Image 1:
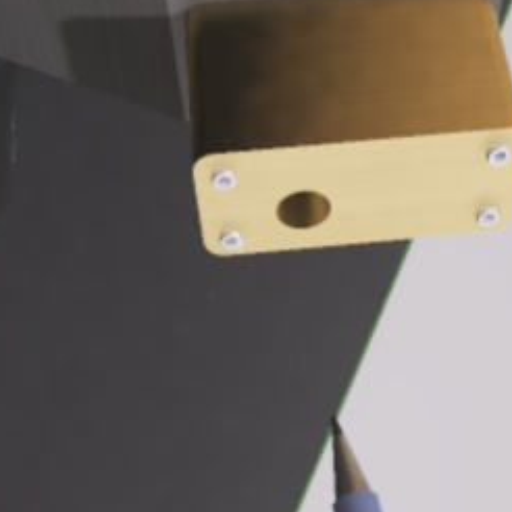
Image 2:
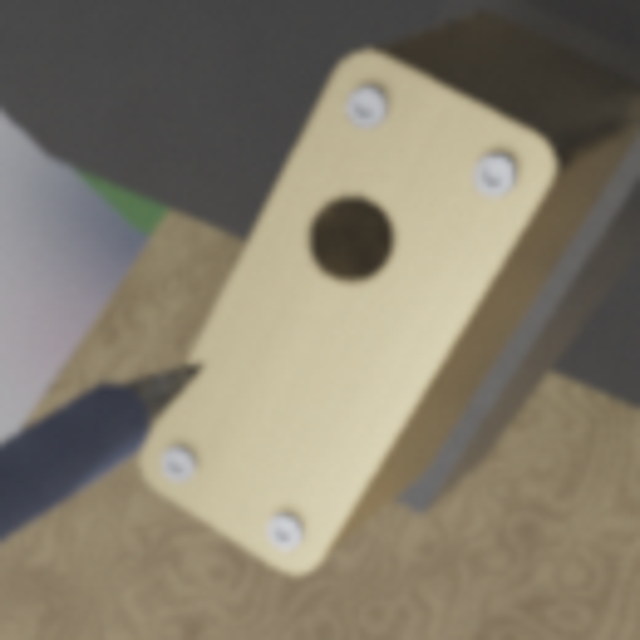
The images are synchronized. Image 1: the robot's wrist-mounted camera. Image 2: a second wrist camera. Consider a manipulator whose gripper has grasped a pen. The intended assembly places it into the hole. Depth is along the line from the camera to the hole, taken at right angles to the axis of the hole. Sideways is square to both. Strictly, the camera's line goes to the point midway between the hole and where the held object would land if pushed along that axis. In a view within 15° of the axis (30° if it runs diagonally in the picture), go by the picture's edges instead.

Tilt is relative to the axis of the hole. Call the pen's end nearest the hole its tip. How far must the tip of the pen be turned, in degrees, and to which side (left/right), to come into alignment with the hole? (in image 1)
6 degrees, right
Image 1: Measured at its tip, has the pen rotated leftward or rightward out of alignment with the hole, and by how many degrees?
Leftward, 6°
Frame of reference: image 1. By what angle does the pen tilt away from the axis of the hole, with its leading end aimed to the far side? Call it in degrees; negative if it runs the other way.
-3
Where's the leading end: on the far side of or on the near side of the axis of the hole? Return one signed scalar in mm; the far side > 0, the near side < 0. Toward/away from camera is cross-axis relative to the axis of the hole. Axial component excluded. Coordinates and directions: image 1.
-4.4
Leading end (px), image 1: (333, 416)
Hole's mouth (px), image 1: (303, 210)
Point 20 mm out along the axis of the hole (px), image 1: (313, 291)
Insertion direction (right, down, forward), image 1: [-0.09, -0.87, 0.48]
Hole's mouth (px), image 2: (350, 239)
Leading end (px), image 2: (201, 365)
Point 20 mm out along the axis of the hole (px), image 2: (285, 275)
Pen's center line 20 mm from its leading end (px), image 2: (94, 433)
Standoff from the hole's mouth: 50.4 mm
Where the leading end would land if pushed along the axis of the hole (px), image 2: (381, 259)
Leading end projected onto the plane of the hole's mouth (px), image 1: (304, 194)
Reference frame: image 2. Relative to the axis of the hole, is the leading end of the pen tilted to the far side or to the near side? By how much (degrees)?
7° to the near side
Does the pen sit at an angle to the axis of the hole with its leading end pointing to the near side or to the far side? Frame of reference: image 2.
Near side
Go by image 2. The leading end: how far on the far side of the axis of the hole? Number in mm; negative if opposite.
-2.0
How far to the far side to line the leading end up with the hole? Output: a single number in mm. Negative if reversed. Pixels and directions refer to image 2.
+2.0
